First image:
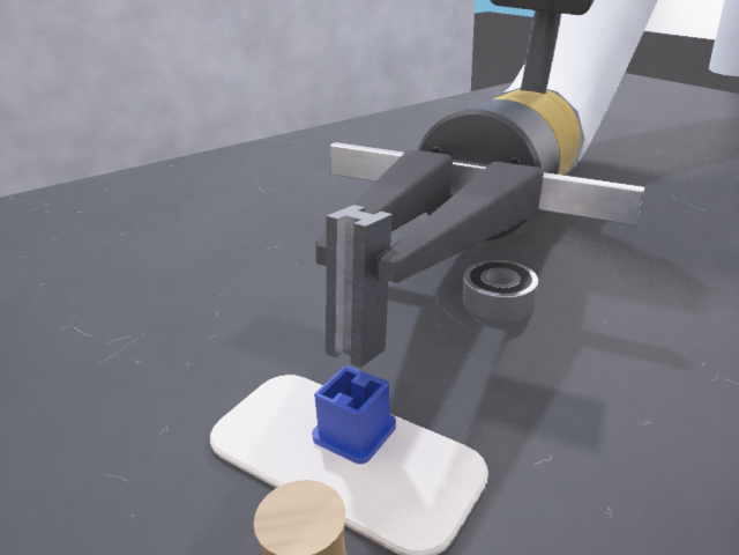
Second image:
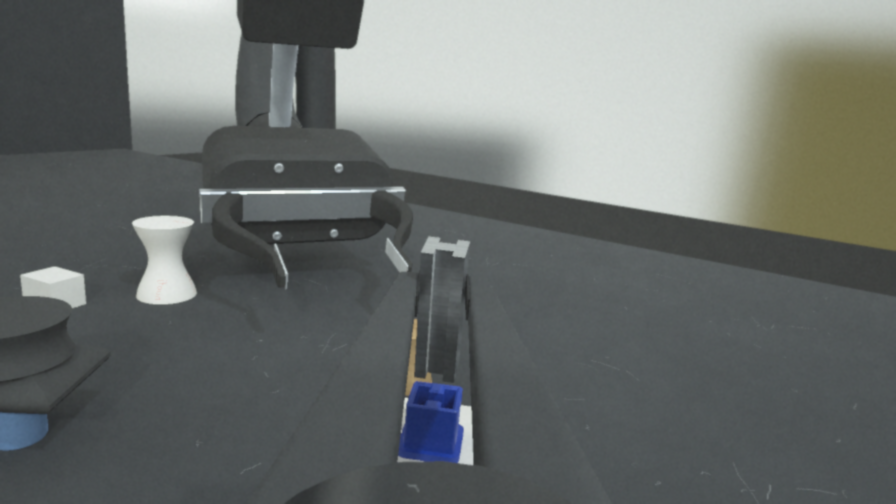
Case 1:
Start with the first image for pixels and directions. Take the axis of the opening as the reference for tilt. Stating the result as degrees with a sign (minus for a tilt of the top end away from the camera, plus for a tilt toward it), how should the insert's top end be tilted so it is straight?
+6°
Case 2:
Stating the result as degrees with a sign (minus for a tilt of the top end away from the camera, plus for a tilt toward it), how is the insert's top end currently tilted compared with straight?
-6°
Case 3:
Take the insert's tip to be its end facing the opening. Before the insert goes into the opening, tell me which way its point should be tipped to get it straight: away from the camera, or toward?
Away
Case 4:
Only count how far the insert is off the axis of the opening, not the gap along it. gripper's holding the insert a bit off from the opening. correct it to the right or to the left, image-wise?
to the left
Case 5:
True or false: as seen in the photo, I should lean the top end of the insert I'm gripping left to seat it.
True
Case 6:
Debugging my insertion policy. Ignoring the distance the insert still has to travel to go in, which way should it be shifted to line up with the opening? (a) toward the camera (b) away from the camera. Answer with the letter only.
a
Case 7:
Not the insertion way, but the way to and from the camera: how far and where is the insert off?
2.8 mm too far from the camera
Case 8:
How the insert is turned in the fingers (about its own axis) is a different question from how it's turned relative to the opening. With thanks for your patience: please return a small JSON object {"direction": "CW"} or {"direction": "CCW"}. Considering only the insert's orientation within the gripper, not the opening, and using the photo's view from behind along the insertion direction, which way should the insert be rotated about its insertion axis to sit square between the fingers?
{"direction": "CCW"}
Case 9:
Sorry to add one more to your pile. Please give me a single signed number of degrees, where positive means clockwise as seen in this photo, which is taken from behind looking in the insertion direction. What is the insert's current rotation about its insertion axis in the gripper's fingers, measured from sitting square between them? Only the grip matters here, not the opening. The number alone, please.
8
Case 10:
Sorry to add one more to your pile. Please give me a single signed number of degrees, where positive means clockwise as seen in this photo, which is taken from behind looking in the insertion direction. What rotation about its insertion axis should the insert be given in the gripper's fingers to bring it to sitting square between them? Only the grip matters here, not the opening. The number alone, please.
-8
